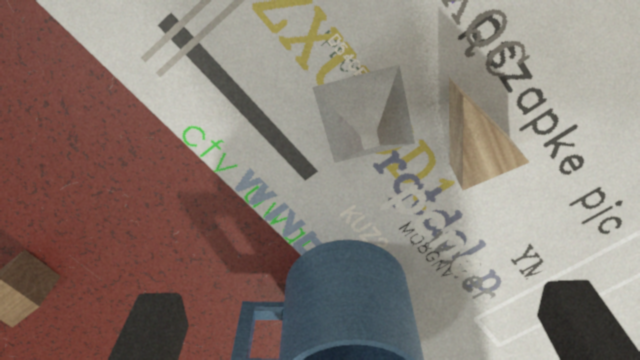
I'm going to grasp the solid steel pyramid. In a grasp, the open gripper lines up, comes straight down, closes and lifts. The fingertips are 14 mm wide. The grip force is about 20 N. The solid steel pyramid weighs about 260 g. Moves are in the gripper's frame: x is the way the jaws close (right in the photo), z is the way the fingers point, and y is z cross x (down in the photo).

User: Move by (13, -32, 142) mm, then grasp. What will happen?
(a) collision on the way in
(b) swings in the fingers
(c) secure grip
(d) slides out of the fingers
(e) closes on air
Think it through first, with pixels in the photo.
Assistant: Open fingertips: (269, 58) and (467, 49)
Their height above the table: 20 mm
Way in: clear.
Between the pads: nothing. They close 20 mm to the side of it.
Answer: e
